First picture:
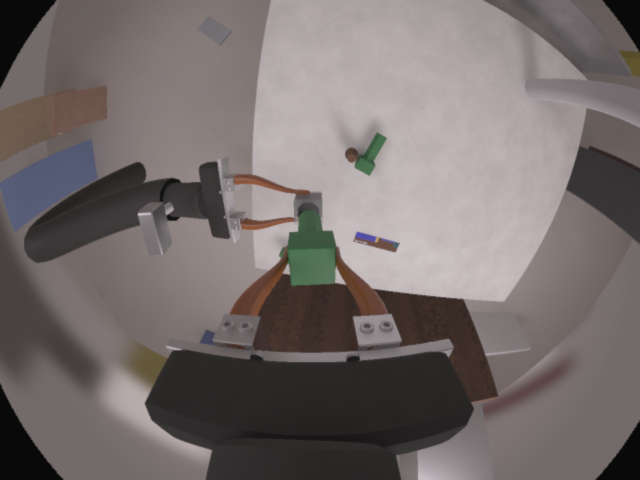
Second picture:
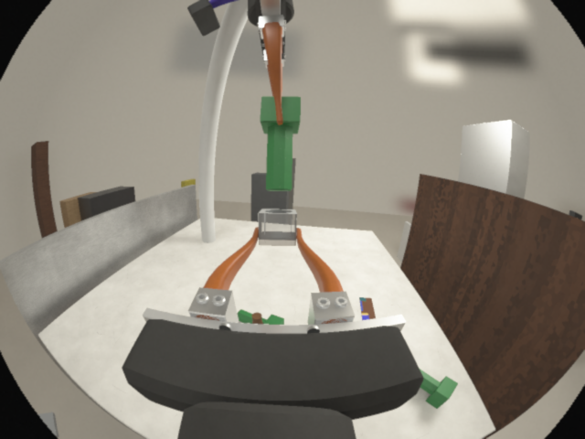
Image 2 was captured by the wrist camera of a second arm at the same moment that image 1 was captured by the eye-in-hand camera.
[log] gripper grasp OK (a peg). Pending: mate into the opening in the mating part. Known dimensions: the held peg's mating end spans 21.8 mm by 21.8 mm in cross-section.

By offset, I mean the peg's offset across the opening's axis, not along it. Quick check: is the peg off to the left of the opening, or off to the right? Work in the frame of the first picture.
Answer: It's off to the right.
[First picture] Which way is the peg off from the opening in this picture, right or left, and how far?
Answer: Right, 2 mm
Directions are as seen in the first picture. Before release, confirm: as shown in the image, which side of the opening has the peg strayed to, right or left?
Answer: Right
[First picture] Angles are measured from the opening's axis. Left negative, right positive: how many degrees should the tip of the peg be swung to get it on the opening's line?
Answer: 3°
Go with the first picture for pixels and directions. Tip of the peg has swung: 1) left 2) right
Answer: 1
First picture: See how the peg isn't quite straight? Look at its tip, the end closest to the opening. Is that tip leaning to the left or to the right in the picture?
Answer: Left
